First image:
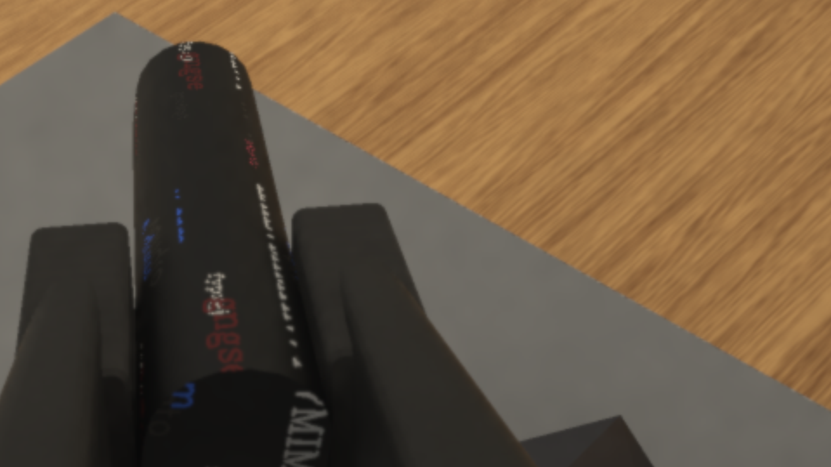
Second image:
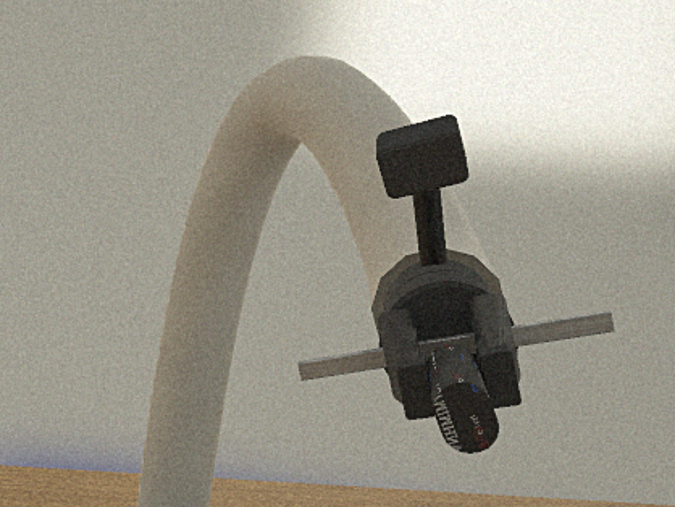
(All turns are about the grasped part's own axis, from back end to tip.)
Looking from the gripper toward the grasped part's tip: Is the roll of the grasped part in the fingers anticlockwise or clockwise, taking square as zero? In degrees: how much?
9° clockwise
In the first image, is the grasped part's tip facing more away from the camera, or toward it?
away
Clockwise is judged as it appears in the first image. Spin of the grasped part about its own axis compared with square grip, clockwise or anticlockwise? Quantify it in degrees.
9° clockwise
